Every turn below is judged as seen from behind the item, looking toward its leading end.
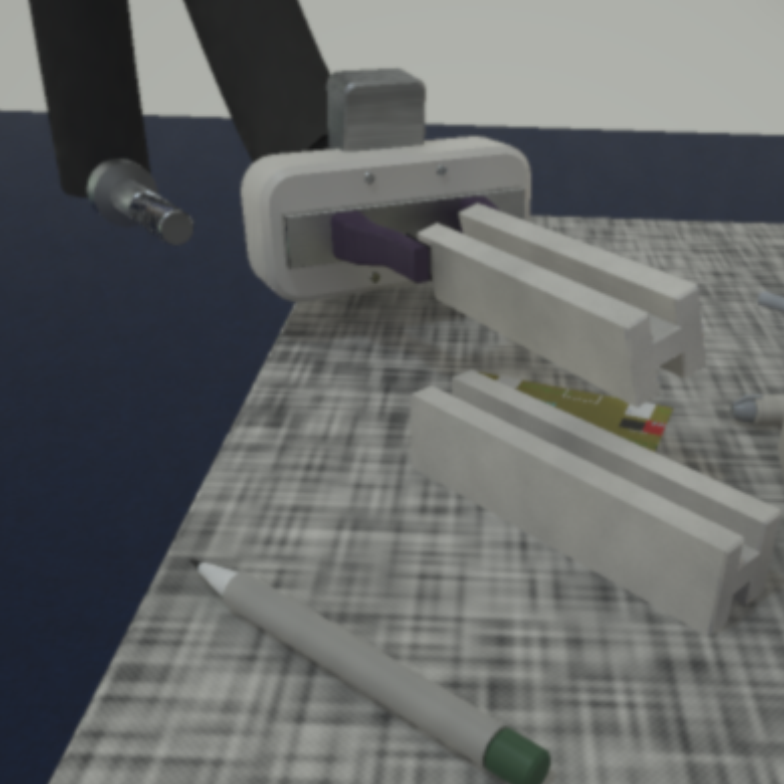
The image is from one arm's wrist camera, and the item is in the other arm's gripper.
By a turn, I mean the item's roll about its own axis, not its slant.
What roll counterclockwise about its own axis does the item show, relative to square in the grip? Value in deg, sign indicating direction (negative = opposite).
-16
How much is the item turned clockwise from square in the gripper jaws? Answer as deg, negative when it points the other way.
16
